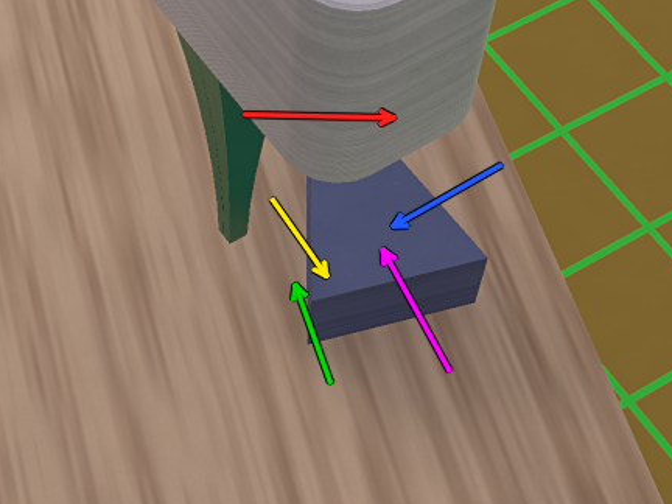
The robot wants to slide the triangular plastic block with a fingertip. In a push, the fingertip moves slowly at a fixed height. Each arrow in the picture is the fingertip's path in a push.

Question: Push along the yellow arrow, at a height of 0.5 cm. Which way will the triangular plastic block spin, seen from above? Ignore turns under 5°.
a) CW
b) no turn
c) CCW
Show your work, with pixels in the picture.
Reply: The push goes from (272, 199) to (326, 276).
In the picture, it goes mostly down.
The center of mass is at (364, 223). Projected to the push's height, it's at (362, 238).
The push's line passes left of the center of mass.
Pushing down, left of the center of mass, turns it counterclockwise.
Answer: c
